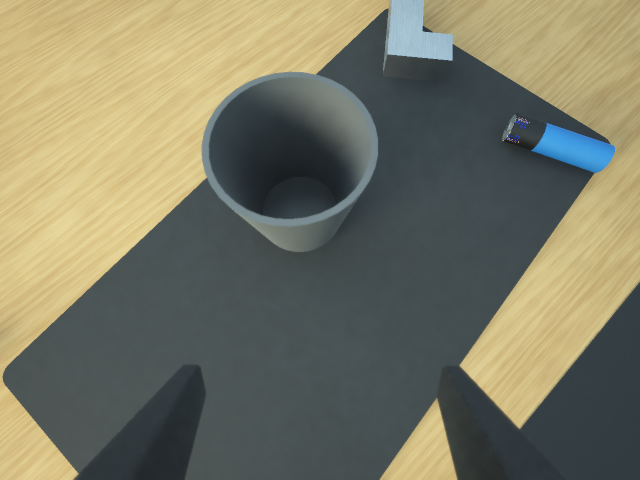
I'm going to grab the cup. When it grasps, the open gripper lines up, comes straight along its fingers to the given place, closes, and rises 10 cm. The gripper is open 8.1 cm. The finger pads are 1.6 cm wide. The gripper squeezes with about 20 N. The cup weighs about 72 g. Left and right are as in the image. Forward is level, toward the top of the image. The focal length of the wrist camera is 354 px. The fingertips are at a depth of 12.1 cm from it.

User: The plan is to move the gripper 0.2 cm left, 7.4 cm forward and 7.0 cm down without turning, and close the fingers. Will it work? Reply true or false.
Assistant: false

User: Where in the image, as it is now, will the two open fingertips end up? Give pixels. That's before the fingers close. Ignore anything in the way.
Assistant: (250, 237) and (386, 238)

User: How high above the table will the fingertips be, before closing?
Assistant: 3.9 cm
